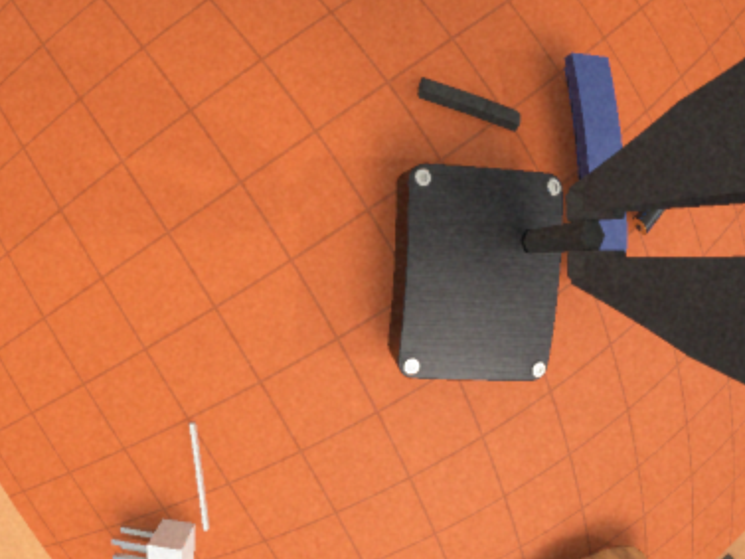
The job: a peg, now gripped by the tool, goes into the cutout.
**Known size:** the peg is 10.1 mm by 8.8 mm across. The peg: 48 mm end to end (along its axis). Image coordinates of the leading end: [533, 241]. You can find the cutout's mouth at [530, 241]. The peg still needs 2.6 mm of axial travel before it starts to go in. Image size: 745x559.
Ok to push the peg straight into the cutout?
Not yet. Swing the peg's back end 5° down in the image and 3° away from the camera, pivoting on its leading end. Roll it 2° clockwise, as seen from its back end. Then guide it straight in.

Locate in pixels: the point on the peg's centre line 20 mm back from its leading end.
[555, 239]

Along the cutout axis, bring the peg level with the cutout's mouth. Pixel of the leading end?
[530, 241]
